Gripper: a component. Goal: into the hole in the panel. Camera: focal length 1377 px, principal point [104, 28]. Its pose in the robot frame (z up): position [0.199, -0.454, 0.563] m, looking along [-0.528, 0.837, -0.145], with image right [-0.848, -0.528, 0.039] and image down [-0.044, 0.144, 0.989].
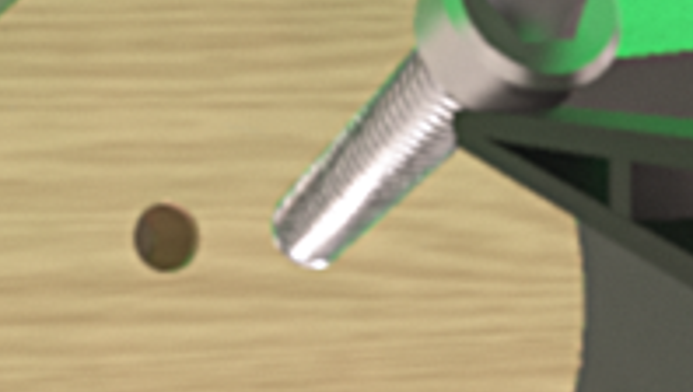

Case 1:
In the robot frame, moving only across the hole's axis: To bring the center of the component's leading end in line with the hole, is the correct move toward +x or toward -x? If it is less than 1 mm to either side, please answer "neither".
+x

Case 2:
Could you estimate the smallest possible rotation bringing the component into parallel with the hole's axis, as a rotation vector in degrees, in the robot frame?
[-16, -5, -5]

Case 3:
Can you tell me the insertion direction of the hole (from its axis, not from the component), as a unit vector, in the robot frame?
[-0.29, 0.96, 0.00]

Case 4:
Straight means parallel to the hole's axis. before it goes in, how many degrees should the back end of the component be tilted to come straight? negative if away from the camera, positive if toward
-5°

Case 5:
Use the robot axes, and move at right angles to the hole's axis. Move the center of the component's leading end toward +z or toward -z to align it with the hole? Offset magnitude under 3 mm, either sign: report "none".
none

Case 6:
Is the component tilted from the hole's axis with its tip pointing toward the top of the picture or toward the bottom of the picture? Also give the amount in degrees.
16° down

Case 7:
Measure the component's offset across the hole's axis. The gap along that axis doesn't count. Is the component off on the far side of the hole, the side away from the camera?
Yes

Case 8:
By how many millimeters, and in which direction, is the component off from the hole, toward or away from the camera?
7 mm away from the camera

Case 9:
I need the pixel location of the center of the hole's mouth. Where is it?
[166, 237]

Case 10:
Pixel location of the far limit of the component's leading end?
[344, 228]

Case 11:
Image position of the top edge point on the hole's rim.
[165, 201]

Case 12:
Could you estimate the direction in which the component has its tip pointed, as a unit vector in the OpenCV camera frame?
[-0.15, 0.42, 0.89]

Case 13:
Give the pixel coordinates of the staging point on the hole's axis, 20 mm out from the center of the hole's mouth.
[202, 236]

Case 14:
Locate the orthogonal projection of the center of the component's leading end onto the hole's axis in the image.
[263, 235]

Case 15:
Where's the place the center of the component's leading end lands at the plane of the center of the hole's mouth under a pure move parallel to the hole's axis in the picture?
[203, 233]
